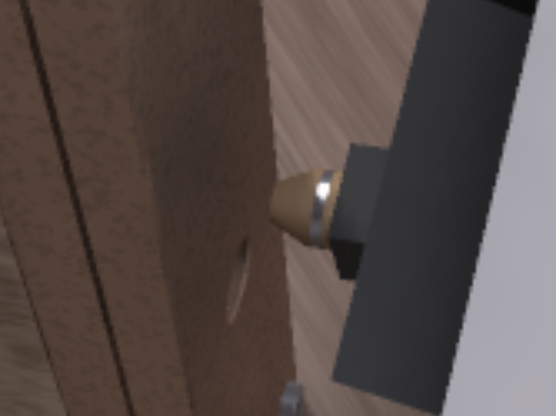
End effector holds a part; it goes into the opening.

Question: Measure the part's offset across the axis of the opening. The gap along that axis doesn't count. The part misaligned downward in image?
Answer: No
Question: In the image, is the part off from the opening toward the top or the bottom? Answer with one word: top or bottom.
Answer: top
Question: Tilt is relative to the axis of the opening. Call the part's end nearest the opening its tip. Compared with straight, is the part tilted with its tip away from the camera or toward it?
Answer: It's tilted with its tip away from the camera.
